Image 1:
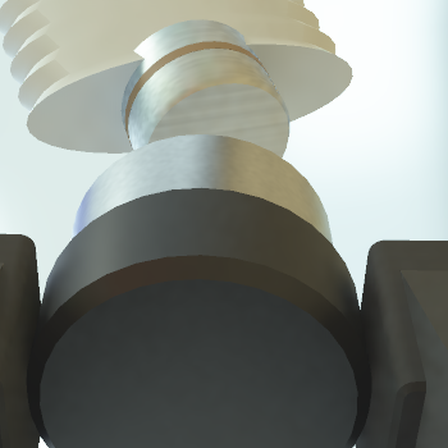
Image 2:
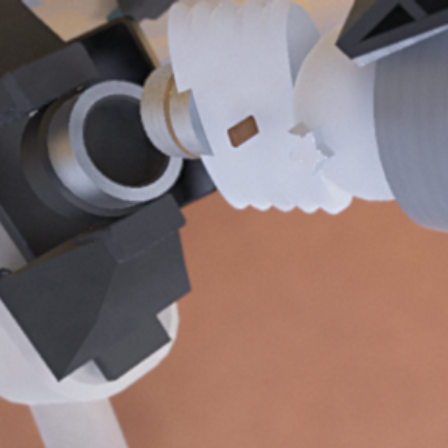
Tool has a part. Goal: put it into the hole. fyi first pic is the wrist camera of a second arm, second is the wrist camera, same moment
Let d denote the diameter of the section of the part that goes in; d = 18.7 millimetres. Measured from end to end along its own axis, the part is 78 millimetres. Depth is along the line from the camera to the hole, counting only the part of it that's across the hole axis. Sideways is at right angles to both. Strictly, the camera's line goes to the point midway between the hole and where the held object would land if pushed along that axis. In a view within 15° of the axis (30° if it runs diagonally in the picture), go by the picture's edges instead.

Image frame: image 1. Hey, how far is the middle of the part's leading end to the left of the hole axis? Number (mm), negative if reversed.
-2
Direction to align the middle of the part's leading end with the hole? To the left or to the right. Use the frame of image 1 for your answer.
left
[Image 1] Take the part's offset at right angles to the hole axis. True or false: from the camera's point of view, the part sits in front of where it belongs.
False
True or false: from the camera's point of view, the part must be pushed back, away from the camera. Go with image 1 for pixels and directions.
False
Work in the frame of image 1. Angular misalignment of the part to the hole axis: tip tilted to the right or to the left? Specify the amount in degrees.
17° right
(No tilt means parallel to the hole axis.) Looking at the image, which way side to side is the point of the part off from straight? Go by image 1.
Right
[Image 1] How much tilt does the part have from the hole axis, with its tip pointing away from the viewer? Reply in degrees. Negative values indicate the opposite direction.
9
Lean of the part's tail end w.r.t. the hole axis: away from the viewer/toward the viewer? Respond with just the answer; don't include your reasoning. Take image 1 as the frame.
toward
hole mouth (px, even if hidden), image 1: (200, 251)
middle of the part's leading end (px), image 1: (217, 148)
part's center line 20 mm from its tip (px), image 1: (173, 57)
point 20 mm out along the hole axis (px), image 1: (202, 156)
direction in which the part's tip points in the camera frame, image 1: [0.25, 0.71, -0.65]
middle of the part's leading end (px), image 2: (173, 111)
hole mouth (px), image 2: (128, 141)
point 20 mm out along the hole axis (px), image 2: (173, 121)
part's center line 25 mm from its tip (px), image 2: (270, 110)
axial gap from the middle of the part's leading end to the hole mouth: 23 mm
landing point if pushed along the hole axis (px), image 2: (121, 135)
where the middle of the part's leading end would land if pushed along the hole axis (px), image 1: (218, 256)
